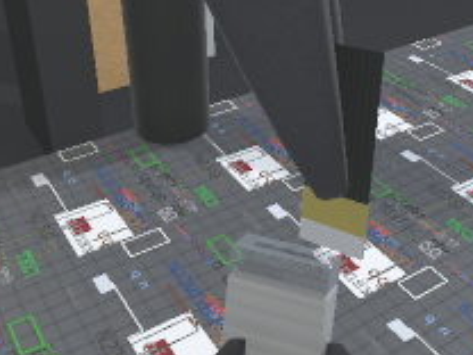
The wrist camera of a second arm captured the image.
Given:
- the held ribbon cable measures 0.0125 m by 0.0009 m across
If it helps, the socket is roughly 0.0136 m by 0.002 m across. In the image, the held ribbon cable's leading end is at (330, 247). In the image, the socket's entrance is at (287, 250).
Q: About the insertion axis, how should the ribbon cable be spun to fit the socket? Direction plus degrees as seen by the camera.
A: CCW 14°

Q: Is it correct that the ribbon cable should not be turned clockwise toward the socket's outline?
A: Yes

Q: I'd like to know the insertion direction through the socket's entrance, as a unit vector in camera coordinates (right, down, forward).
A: [-0.12, 0.98, 0.14]

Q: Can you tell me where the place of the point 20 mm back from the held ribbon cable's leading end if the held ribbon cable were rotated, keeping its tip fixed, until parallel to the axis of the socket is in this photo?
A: (345, 135)

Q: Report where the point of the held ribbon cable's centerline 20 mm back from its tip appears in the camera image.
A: (340, 138)

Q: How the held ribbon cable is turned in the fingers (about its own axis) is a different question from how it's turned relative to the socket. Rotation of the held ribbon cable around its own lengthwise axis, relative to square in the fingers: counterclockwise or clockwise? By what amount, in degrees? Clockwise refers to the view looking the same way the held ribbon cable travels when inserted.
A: 24° clockwise

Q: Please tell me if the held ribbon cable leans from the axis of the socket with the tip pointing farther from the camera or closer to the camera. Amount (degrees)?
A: 6° farther

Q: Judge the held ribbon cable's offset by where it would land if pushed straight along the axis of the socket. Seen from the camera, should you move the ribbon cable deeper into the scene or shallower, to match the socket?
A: Deeper

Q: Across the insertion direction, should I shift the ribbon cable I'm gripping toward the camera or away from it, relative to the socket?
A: I should shift it away from the camera.

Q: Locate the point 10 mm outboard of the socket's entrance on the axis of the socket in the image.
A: (293, 199)

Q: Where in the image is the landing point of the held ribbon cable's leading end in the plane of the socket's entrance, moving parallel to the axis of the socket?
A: (326, 278)

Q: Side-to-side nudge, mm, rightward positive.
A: -7.8 mm

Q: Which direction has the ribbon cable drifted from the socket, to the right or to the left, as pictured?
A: It has drifted to the right.

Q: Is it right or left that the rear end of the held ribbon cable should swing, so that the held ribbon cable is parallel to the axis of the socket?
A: Right
